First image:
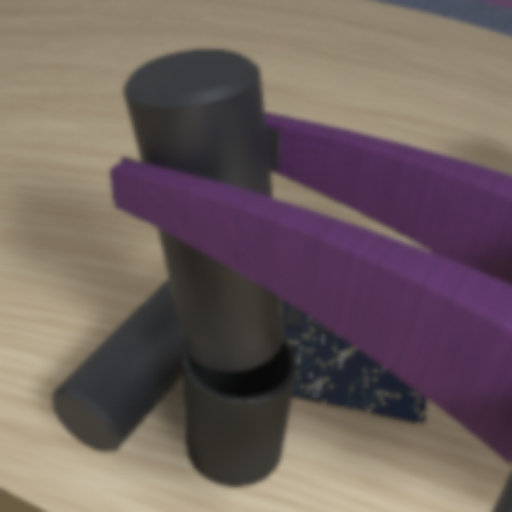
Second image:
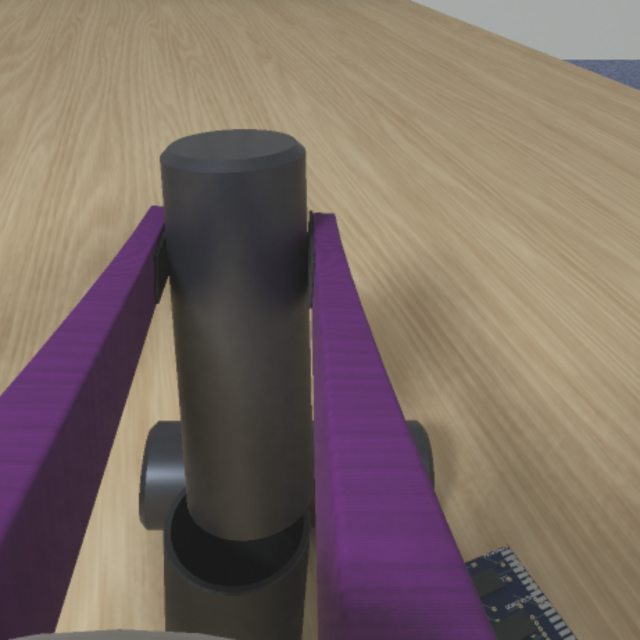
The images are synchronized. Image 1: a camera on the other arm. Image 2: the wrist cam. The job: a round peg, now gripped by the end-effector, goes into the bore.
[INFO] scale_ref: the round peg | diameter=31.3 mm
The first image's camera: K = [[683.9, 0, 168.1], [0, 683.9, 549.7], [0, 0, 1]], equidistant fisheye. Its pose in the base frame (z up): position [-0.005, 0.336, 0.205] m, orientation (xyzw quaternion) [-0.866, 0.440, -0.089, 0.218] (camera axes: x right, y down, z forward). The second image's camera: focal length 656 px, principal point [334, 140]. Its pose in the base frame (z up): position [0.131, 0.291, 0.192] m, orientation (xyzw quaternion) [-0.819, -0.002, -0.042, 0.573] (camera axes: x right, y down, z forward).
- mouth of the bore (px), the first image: [240, 358]
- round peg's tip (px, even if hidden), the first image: [234, 338]
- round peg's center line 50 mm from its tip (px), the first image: [214, 208]
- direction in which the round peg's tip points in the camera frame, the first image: [0.17, 0.45, 0.88]
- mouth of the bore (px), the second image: [238, 522]
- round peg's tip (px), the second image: [251, 495]
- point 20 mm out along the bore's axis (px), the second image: [240, 459]
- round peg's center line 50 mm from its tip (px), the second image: [242, 313]
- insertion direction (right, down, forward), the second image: [-0.07, 0.94, 0.34]
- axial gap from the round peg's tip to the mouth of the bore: 3.9 mm
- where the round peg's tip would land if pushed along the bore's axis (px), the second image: [250, 506]
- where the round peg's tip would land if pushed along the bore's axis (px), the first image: [233, 347]
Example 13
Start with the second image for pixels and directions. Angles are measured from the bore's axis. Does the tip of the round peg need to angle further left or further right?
Further left
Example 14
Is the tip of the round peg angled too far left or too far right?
Too far right
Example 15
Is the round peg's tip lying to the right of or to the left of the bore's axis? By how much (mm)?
right, 3.0 mm
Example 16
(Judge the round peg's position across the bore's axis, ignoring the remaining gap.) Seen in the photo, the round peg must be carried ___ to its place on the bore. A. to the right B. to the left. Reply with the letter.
B
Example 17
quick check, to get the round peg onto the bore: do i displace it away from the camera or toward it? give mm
toward the camera, 4.2 mm
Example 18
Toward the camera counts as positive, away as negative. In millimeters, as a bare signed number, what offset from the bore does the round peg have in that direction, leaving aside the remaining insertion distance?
-4.2
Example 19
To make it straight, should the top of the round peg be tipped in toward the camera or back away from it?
It should be tipped 7 degrees in toward the camera.
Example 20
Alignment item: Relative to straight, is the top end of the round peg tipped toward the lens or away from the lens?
The top end is tipped 7° away from the lens.
